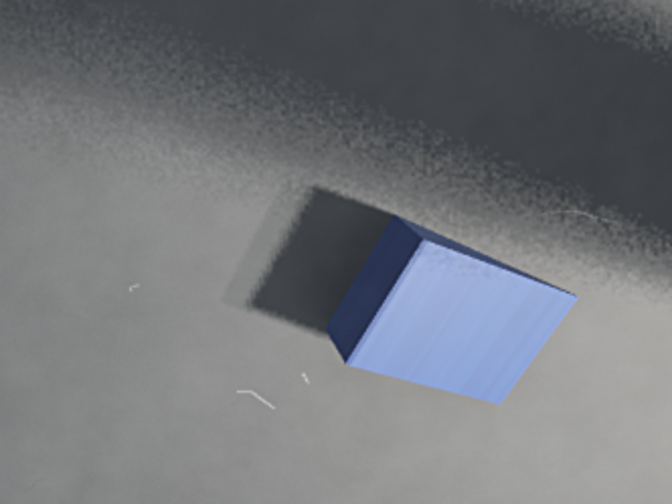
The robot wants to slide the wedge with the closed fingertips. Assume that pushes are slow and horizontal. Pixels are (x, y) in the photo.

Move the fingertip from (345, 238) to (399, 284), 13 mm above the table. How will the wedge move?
It slides along with almost no turn.
